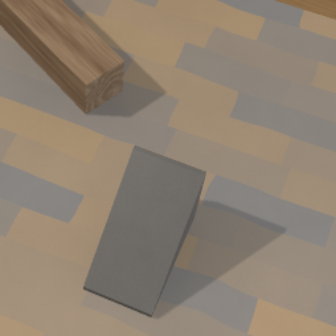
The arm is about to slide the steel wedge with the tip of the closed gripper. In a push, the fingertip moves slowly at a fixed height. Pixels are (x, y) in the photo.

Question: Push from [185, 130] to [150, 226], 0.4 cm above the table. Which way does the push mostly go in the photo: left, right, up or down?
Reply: down

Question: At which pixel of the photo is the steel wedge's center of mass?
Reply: [148, 224]

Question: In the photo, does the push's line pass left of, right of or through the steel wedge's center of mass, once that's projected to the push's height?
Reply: Through it

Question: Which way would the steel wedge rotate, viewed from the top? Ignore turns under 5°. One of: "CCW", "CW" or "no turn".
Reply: no turn
